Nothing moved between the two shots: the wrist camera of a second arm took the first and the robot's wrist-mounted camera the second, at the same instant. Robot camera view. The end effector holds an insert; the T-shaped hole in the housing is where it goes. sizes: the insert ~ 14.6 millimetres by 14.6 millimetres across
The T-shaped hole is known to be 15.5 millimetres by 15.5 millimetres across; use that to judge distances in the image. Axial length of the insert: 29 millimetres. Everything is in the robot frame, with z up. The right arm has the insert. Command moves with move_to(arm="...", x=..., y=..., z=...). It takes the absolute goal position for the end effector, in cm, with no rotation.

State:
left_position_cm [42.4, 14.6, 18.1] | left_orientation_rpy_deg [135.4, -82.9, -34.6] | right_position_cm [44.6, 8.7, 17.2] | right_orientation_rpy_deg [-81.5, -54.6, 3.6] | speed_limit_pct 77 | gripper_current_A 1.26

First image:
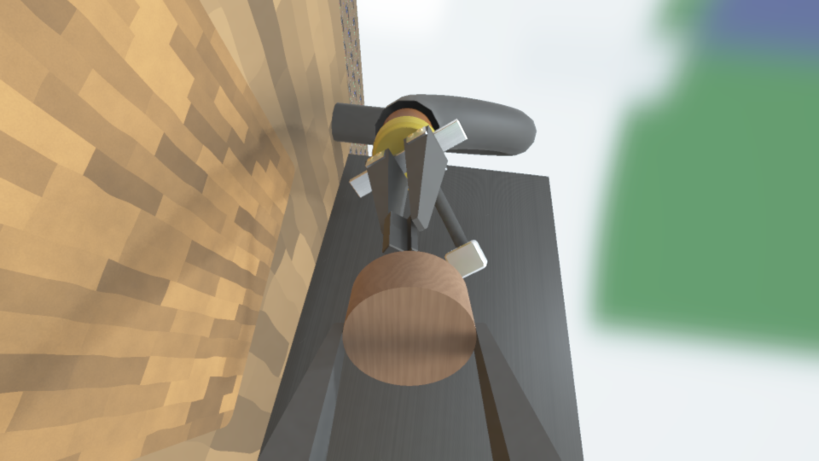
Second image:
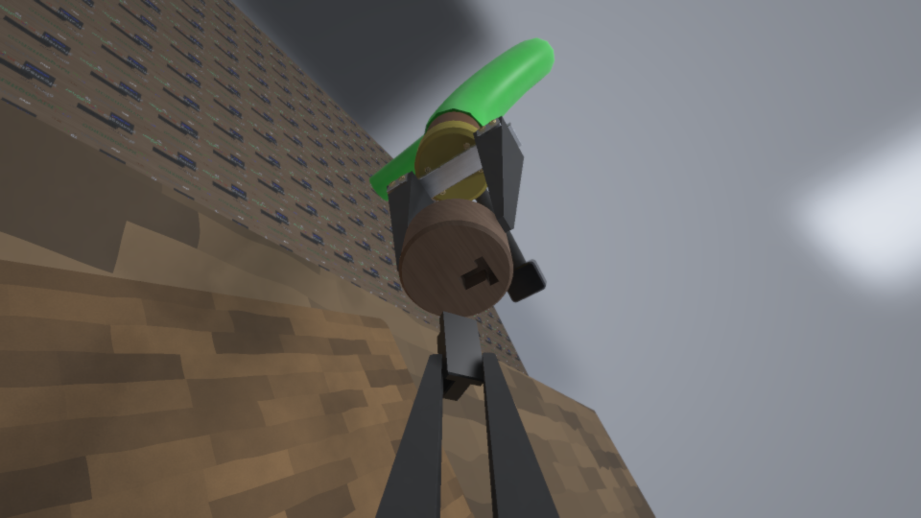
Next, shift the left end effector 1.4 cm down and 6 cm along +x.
move_to(arm="left", x=48.4, y=14.6, z=16.7)
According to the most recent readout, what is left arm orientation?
[135.4, -82.9, -34.6]
